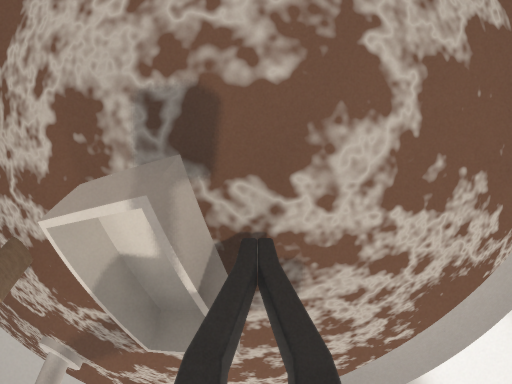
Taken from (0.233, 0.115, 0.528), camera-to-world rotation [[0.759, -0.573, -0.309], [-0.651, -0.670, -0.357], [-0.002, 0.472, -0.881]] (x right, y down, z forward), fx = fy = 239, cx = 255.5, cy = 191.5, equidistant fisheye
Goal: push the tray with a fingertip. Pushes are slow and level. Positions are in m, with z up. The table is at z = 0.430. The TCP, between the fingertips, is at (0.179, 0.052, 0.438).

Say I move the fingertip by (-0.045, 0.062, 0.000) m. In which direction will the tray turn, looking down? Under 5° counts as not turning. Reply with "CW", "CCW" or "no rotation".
CCW
